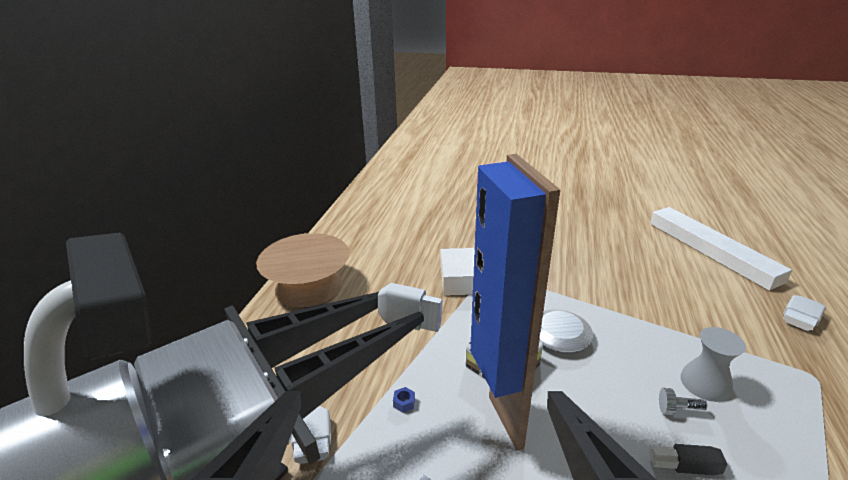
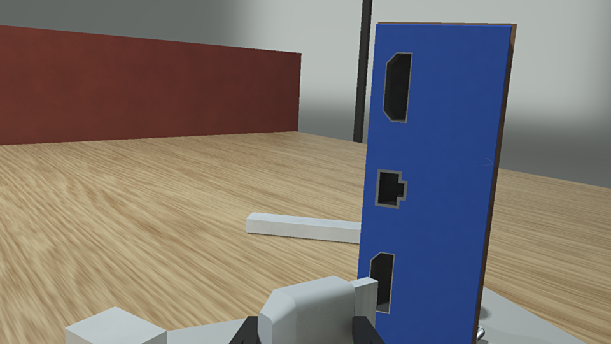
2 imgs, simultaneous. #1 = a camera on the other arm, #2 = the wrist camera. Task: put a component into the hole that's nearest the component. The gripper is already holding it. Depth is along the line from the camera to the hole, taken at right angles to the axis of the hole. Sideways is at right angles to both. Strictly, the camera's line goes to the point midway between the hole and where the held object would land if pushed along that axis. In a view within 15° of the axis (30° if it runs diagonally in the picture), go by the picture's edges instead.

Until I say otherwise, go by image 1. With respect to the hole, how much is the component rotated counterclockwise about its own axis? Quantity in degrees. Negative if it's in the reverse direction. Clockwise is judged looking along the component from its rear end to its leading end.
3
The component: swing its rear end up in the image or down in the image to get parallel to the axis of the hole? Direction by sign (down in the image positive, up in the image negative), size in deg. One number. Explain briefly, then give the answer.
Leading end at (440, 314)
30 mm back along its center line: (395, 304)
If it were straight, that would be at (394, 324)
The difference has a component of 19.1 px up in the image
At about 1.59 px/mm, that's 19.1 / 1.59 = 12.0 mm
Its rear end leans asin(12.0 / 30) = 24° that way, so its leading end points down in the image
Answer: 24
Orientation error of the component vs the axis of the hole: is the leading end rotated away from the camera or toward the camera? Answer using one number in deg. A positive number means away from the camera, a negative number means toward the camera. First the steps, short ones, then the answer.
If it were straight, the component would be seen about 76° from end-on
It's seen about 100° from end-on
Its rear end leans 100 - 76 = 24° away from the camera, so its leading end points toward the camera
Answer: -24
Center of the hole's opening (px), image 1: (477, 306)
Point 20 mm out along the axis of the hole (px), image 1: (448, 312)
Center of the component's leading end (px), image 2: (367, 311)
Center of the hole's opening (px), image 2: (380, 282)
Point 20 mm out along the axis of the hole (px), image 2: (370, 304)
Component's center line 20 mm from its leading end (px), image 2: (321, 325)
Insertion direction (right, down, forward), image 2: [0.31, -0.17, 0.93]
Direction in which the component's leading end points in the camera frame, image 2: [0.78, -0.04, 0.63]
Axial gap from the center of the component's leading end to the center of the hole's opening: 25.0 mm
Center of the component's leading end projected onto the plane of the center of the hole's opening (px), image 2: (380, 282)
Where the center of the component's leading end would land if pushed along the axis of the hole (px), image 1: (477, 306)
